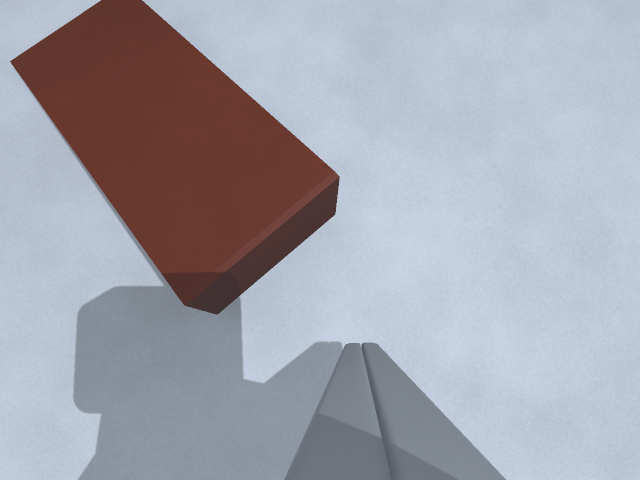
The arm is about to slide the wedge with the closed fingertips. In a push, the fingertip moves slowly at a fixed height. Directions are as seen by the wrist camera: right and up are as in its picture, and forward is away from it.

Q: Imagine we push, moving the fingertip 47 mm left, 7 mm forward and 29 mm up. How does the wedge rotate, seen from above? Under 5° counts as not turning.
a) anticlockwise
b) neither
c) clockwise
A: c
